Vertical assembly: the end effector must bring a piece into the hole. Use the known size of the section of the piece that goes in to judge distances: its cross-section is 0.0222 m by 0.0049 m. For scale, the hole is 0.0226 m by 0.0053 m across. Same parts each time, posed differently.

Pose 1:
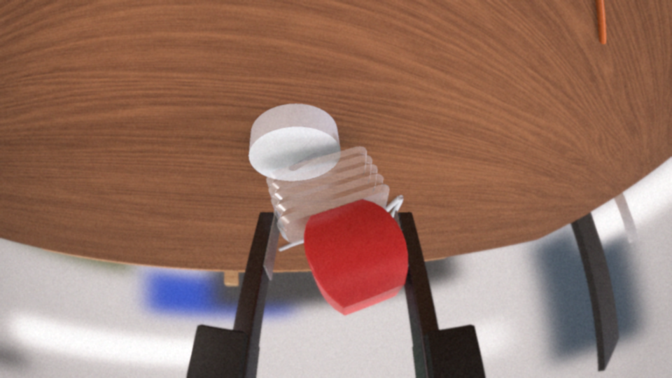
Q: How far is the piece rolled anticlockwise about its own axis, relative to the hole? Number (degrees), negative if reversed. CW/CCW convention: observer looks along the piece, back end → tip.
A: -36

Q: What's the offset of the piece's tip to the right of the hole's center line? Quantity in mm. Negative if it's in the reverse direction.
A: 5

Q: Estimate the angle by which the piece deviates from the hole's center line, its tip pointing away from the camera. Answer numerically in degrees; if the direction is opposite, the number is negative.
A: 10

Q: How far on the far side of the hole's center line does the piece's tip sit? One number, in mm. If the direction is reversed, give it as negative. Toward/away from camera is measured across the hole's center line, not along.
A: -6

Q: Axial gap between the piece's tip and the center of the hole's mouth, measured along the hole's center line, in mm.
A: 4 mm

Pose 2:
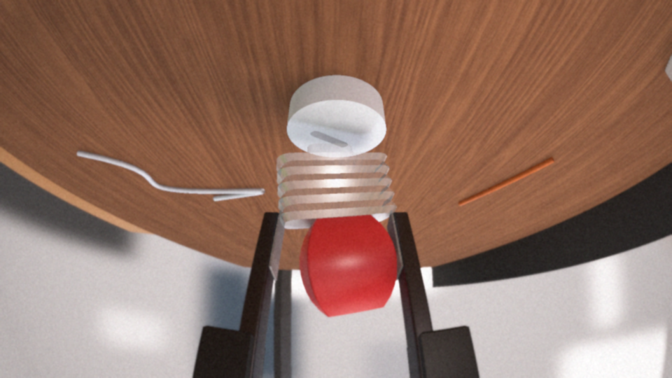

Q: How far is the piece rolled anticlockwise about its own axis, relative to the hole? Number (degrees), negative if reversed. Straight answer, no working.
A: 23

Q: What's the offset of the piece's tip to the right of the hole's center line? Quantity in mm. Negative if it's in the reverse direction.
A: 0

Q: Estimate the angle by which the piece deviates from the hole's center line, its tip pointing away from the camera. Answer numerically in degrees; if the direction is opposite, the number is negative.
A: -4

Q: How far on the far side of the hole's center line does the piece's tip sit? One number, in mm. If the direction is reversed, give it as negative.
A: -5

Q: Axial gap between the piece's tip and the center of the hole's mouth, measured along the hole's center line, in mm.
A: 7 mm

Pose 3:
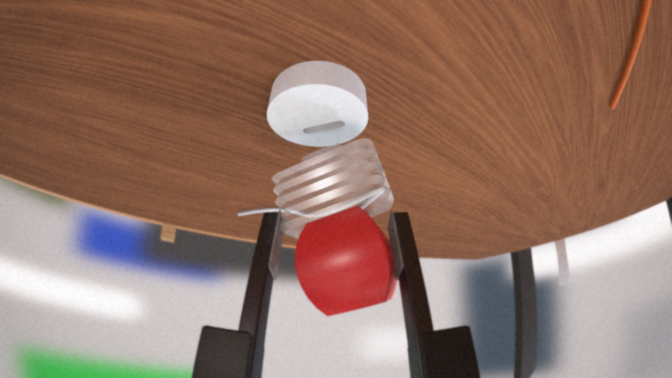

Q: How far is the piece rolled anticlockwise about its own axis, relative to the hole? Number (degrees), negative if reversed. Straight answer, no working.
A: 0

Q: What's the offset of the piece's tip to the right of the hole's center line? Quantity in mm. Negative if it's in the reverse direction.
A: -1

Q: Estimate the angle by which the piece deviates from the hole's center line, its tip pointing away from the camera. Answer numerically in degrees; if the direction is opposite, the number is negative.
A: 5

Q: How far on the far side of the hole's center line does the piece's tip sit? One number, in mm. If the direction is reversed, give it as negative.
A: 6

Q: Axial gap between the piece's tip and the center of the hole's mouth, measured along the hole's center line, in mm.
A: 11 mm

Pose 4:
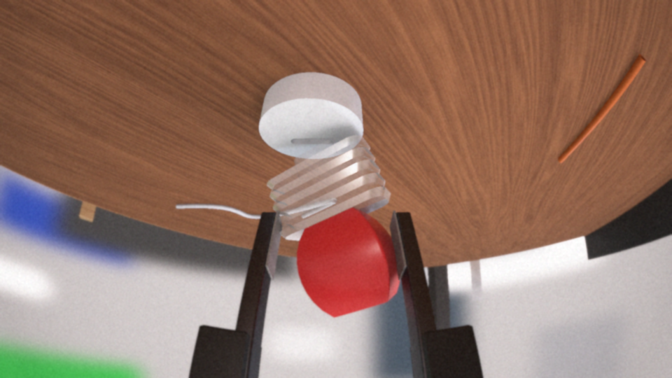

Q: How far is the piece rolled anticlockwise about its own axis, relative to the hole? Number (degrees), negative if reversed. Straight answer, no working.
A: 24

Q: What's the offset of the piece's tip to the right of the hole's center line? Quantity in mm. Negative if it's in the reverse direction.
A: 0

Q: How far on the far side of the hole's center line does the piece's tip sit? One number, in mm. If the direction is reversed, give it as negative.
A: 2

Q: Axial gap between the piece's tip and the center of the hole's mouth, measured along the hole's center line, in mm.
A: 4 mm

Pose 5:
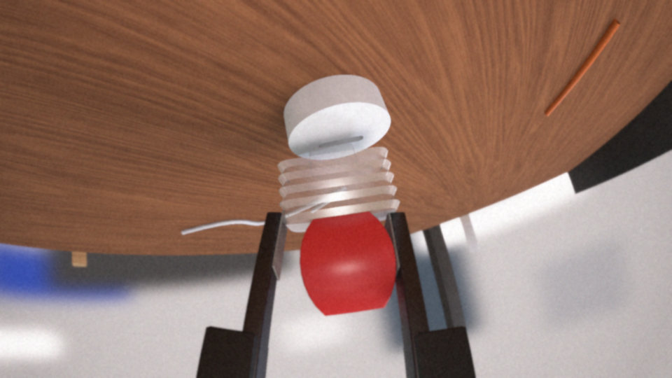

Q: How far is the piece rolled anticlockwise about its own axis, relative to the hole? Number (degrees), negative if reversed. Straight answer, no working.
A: 3

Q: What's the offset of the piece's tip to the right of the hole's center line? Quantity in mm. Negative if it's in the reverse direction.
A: -6

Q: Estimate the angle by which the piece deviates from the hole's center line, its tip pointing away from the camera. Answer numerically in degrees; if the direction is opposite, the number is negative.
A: 4

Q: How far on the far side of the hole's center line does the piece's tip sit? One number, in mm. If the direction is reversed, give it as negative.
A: 1

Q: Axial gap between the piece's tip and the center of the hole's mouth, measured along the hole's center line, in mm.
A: 1 mm

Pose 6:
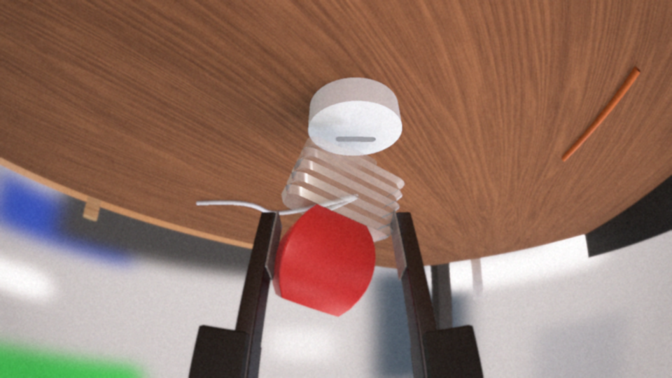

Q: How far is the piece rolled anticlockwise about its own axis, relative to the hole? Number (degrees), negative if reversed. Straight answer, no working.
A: -20

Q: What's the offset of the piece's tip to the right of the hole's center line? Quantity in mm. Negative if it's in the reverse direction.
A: 1

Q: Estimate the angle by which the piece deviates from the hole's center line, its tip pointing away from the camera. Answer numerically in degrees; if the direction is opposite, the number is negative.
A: 6

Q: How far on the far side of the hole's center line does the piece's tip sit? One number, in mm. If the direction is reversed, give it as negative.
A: -6

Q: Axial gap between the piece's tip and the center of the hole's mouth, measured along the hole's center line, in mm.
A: 13 mm

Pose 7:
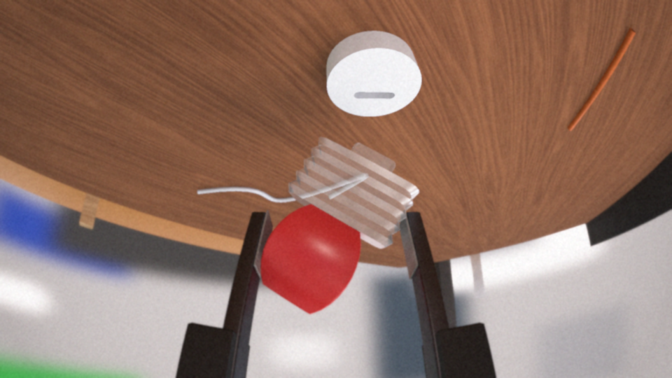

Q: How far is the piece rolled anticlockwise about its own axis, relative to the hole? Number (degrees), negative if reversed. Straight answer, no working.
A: 0

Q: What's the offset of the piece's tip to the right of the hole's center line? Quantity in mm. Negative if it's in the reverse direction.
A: -4

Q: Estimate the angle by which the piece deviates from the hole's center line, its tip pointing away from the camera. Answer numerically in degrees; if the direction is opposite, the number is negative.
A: -1

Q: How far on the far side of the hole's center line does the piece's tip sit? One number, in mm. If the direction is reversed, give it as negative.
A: 4

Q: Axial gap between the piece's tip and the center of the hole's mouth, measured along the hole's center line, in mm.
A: 34 mm

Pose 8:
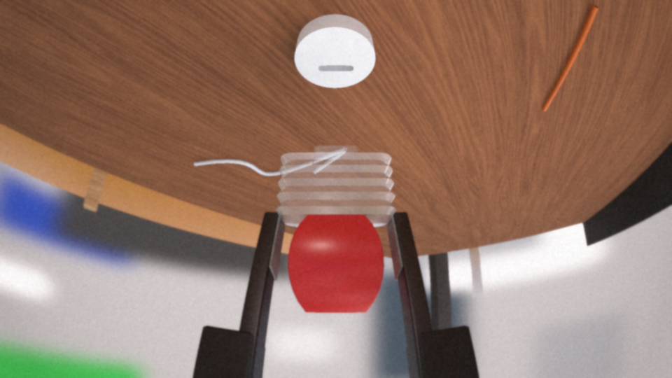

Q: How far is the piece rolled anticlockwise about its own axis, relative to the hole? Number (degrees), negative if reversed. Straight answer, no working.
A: 0

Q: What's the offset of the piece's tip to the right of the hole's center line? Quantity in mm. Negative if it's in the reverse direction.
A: 0

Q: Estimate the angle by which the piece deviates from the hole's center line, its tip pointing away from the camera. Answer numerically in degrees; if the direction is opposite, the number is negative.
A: 0

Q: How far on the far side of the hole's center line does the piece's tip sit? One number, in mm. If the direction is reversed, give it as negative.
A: 0

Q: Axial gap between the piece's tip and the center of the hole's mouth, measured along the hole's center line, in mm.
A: 60 mm
